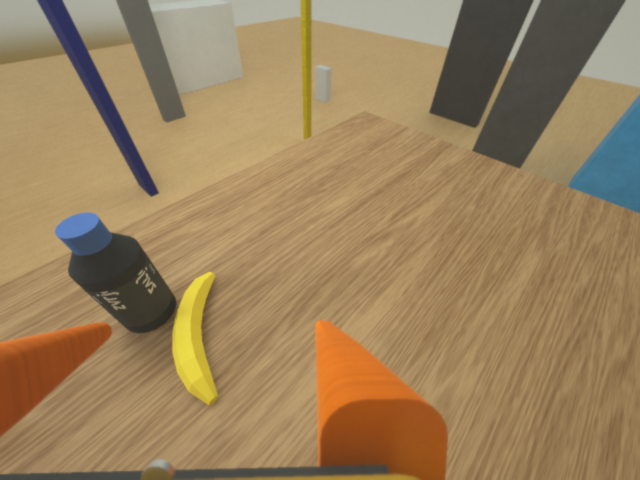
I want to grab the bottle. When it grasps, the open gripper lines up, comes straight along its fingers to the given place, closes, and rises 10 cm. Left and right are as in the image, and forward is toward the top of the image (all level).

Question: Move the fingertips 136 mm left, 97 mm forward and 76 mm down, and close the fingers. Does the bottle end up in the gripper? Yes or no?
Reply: Yes

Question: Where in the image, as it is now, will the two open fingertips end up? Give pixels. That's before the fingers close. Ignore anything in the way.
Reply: [57, 260] and [160, 260]

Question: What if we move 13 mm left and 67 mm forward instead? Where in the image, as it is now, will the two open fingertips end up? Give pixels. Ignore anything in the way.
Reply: [147, 223] and [295, 223]

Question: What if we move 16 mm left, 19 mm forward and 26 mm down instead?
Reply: [124, 317] and [286, 315]

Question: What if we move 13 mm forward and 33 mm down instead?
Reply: [155, 335] and [315, 333]

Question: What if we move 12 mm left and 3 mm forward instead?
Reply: [86, 324] and [287, 322]

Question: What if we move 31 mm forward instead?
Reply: [142, 272] and [316, 272]

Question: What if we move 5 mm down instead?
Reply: [117, 335] and [315, 332]

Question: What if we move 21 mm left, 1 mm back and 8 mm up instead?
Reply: [50, 323] and [266, 321]

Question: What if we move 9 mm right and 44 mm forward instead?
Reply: [170, 252] and [332, 251]
